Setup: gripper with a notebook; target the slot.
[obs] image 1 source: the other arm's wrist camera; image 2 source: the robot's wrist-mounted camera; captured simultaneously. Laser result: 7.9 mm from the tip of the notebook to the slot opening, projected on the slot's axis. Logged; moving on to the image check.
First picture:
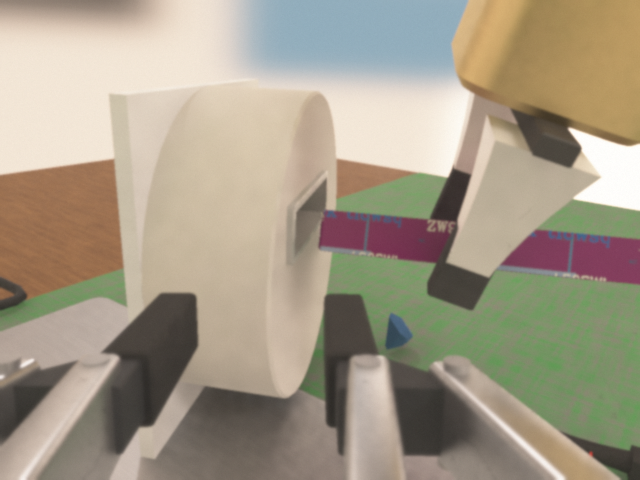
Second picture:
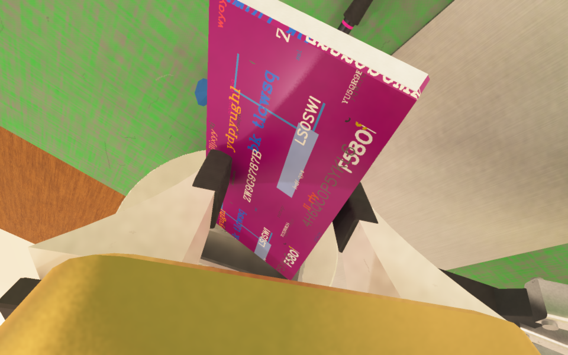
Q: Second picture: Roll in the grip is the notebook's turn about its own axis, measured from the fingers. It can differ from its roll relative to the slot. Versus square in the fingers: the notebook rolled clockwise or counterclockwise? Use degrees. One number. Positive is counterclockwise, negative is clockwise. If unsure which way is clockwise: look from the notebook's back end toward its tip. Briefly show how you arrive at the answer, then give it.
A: Across its tip, its midline runs from [214, 207] to [296, 270]
Square in the fingers, that would run from [201, 227] to [304, 246]
So it's rolled about 30° clockwise
Answer: -30

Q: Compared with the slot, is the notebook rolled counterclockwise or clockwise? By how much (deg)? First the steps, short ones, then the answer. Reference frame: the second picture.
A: Across its tip, its midline runs from [214, 207] to [296, 270]
Matched to the slot, that would run from [203, 221] to [303, 253]
So it's rolled about 21° clockwise
Answer: clockwise, 21 degrees

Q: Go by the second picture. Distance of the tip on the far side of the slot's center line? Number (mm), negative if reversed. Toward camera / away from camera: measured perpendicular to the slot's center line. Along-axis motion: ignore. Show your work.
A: The second picture: tip at [253, 237], slot at [246, 257]
The first picture: tip at [331, 234], slot at [312, 212]
Let g be the gap along the axis, d the offset away from the second picture's camera, and s the offset to the right in the second picture
s ≈ 0.6 mm
In the second picture it looks 10.7 mm out along the axis: 0.42 g + 0.91 d = 10.7
In the first picture it looks 8.1 mm out along the axis: 0.98 g + 0.06 d - 0.18 s = 8.1
Solving: g = 7.9 mm, d = 8.1 mm
Answer: +8.1
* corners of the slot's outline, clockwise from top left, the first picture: [327, 176], [325, 212], [294, 257], [295, 212]
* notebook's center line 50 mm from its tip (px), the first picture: [458, 247]
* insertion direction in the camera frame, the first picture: [-0.98, -0.10, 0.17]
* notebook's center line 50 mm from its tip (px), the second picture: [272, 177]
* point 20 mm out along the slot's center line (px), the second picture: [251, 239]
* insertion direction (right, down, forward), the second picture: [-0.23, 0.64, 0.73]
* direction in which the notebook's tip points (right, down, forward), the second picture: [-0.23, 0.64, 0.73]
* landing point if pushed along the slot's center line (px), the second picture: [251, 244]
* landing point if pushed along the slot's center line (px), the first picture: [311, 232]

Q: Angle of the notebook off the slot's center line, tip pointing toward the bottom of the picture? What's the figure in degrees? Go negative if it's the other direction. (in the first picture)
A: 0
